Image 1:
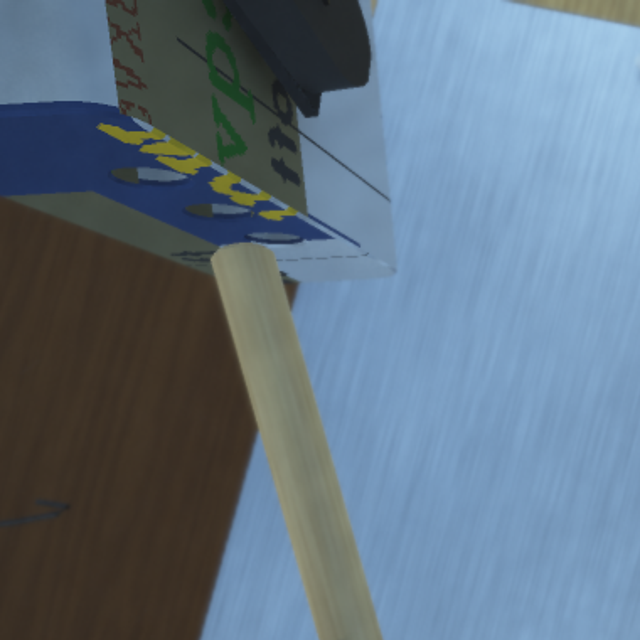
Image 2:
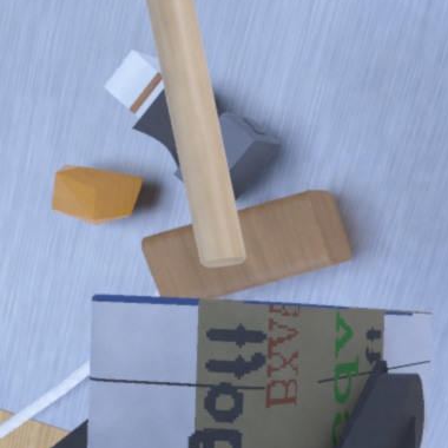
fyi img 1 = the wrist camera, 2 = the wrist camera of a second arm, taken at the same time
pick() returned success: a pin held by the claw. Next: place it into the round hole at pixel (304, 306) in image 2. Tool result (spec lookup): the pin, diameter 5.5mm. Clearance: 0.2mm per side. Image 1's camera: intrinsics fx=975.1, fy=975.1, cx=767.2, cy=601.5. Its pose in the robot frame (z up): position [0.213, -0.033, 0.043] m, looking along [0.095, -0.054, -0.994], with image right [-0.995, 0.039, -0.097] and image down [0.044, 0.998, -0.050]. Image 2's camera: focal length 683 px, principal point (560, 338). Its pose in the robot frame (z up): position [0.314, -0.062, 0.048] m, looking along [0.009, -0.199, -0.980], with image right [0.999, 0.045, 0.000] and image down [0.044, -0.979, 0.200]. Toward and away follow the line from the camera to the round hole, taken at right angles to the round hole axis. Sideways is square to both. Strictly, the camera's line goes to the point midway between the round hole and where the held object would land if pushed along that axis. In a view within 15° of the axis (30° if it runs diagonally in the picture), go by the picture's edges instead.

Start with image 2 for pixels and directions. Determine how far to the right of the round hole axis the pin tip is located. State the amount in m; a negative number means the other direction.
-0.0106
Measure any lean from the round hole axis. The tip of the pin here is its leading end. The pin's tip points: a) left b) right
b
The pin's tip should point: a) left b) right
a
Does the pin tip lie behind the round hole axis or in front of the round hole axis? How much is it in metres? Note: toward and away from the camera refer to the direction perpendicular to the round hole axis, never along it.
0.0116 m in front
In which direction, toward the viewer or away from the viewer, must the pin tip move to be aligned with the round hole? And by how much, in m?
0.0116 m away
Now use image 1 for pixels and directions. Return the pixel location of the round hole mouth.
(274, 240)
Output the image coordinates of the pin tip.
(241, 252)
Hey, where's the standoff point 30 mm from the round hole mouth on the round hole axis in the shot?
(306, 516)
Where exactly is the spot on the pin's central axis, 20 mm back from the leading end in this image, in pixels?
(300, 459)
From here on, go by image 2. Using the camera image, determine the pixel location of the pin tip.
(224, 264)
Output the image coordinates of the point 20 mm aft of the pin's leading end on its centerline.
(193, 111)
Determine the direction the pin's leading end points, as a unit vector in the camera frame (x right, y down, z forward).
[0.16, 0.98, 0.08]
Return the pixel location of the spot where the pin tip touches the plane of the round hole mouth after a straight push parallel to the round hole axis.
(223, 301)
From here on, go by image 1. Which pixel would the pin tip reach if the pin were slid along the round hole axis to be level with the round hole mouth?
(235, 198)
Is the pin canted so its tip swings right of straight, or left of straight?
Left
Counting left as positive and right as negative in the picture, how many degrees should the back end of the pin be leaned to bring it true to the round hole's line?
8°
